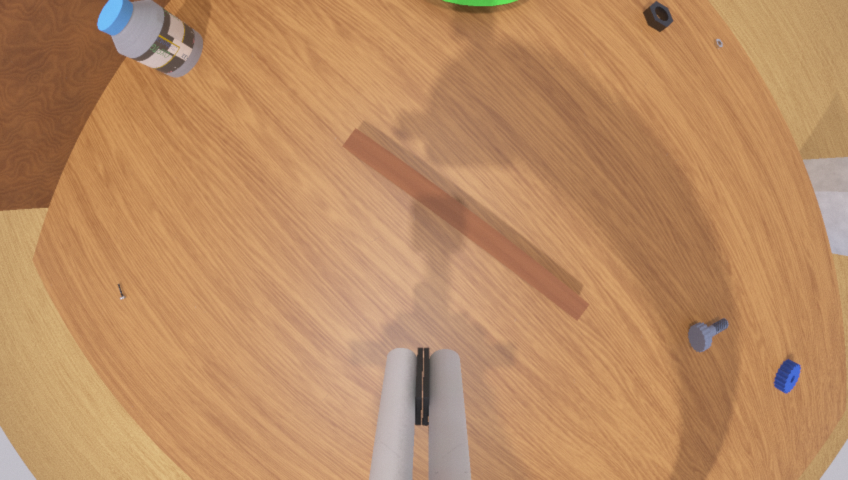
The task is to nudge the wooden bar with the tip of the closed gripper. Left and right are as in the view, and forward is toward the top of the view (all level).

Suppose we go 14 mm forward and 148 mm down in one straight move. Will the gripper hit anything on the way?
No
